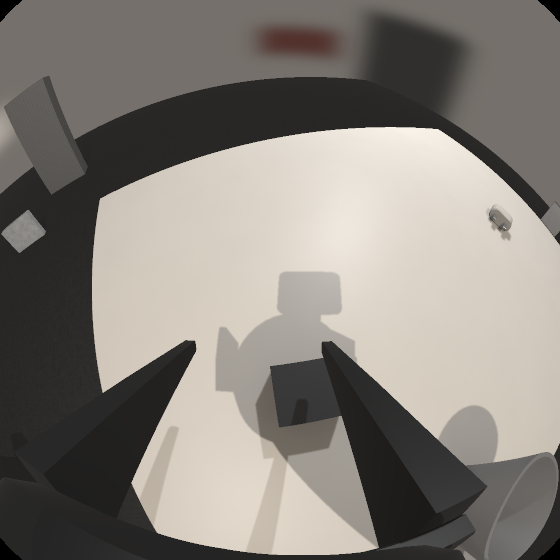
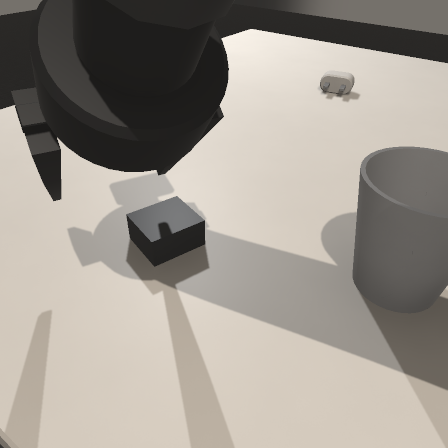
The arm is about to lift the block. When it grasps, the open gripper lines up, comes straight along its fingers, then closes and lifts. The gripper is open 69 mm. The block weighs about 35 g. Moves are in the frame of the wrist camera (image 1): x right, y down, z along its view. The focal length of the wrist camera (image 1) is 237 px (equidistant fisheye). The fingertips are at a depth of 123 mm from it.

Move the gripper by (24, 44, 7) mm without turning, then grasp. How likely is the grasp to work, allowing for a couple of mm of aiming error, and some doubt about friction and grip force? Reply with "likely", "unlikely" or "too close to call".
likely
